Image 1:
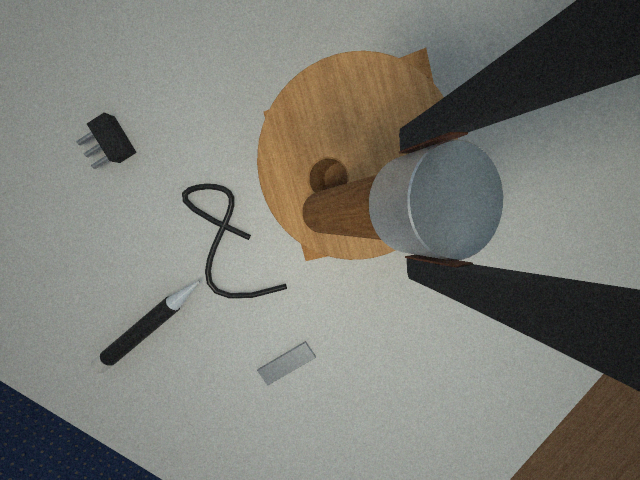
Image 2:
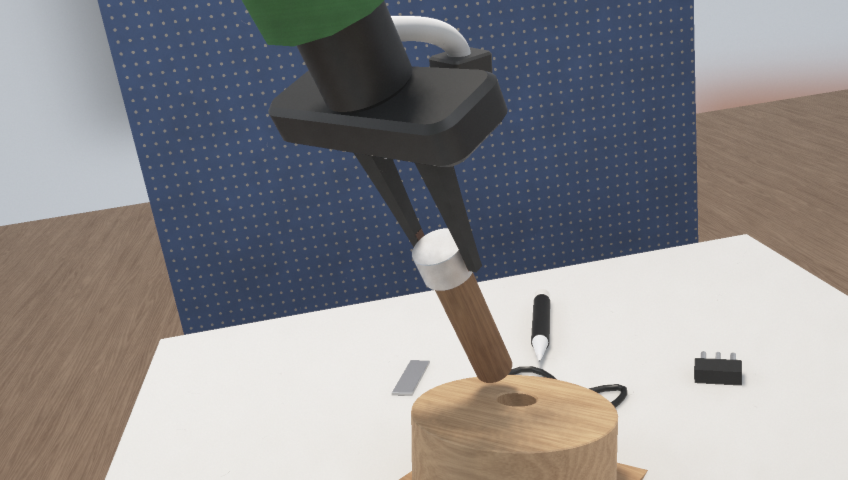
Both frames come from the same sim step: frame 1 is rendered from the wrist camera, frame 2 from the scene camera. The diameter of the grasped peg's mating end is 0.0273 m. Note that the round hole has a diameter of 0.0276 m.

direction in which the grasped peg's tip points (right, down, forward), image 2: [0.34, 0.74, 0.57]
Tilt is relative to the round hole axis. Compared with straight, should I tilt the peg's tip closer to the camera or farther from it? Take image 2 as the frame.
Closer to the camera.
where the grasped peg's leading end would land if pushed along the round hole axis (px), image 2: (493, 390)
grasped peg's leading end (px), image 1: (322, 212)
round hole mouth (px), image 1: (327, 178)
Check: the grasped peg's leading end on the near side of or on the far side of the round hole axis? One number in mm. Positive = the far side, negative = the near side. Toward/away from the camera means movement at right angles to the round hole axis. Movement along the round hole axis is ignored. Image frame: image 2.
15.0
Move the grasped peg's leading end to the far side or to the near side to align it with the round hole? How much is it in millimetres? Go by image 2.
near side, 15.0 mm
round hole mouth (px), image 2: (516, 398)
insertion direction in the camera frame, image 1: [0.25, -0.18, 0.95]
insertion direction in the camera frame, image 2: [0.01, 0.99, 0.15]
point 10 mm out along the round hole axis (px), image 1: (324, 178)
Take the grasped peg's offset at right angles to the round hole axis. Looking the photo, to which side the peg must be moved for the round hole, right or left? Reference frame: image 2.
Right
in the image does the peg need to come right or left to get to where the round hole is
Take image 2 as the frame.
right
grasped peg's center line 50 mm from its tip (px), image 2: (471, 319)
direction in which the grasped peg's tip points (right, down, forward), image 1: [-0.33, -0.06, 0.94]
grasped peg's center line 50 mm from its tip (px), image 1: (355, 209)
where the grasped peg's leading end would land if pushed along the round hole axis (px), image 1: (327, 210)
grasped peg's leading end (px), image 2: (494, 367)
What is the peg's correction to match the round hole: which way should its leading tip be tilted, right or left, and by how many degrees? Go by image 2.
Left, 17 degrees
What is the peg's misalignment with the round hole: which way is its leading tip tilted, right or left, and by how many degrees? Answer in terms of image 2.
Right, 17 degrees
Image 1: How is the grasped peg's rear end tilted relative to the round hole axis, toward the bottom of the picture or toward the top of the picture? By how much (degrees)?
up, 7 degrees
